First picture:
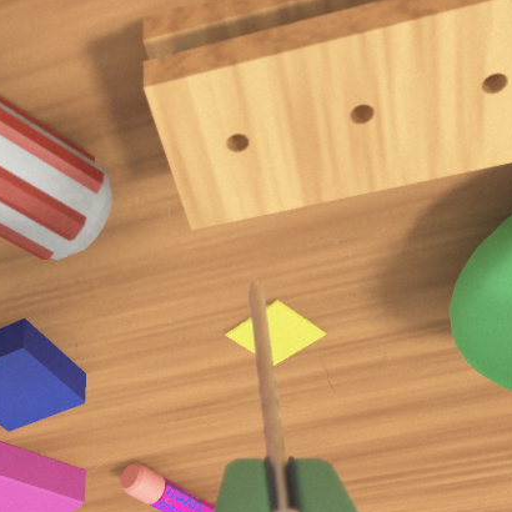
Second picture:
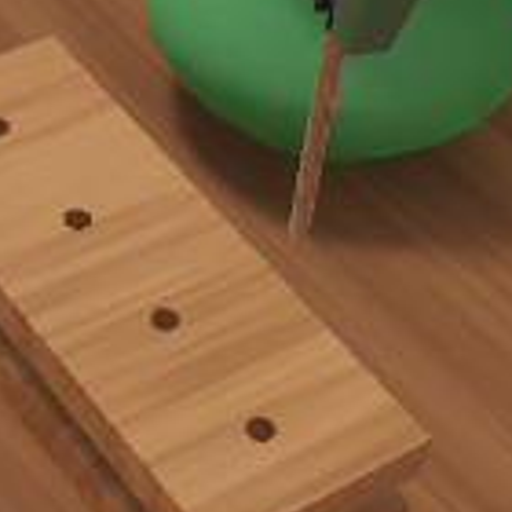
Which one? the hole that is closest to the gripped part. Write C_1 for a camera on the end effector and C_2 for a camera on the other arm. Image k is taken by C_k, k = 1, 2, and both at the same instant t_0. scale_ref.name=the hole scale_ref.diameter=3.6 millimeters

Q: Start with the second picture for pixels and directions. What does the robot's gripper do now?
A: It's lined up and straight, so push it straight in.
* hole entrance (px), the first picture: (237,143)
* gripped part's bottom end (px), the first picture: (254,276)
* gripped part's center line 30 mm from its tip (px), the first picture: (277,466)
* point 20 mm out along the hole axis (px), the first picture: (248,231)
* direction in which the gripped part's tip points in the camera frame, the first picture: [0.00, -0.76, 0.65]
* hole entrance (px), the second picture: (260,428)
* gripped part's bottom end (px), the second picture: (294,251)
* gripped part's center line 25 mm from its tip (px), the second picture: (331,59)
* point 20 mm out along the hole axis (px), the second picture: (284,311)
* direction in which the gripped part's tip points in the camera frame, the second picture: [-0.12, 0.65, 0.75]
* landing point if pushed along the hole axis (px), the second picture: (259,428)
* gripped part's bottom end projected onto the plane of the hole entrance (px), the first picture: (237,143)
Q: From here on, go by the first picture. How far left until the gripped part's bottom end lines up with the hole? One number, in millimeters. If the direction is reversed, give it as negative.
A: 0
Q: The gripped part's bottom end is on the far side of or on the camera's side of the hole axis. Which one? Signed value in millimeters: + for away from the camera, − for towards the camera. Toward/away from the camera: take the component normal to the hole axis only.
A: 0
